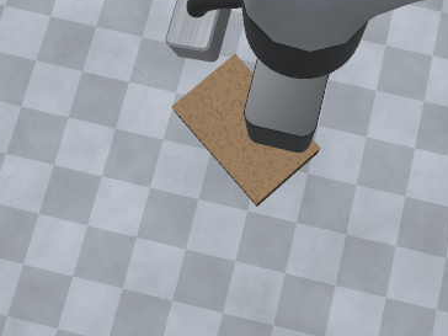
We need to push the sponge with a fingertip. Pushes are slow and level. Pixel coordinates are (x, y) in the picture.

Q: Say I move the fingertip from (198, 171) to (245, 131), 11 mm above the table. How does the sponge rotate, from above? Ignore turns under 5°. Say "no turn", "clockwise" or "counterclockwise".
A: no turn
